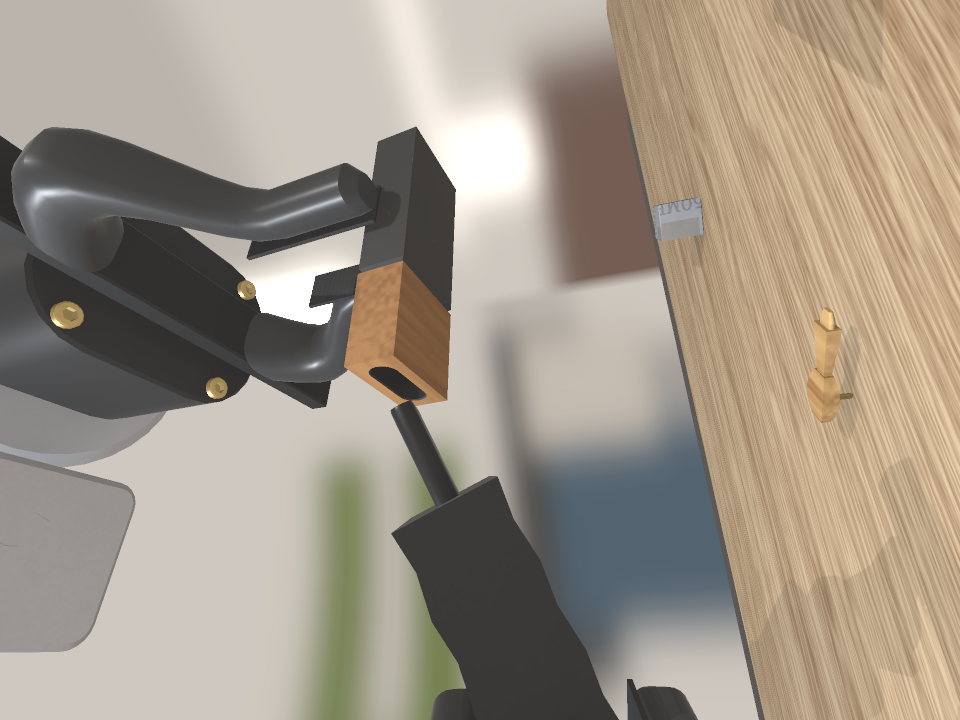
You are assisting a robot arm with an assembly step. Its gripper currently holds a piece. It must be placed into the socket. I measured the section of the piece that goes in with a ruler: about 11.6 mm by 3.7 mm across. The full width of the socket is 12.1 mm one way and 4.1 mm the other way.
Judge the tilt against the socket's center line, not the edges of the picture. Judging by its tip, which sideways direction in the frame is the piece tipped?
Left
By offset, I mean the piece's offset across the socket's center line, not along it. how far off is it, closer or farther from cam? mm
farther, 4.2 mm
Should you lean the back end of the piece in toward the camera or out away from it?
toward
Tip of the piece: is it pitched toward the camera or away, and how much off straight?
Toward, 12°
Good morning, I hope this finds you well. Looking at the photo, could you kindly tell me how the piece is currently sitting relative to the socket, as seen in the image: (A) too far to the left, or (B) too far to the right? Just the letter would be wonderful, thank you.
B
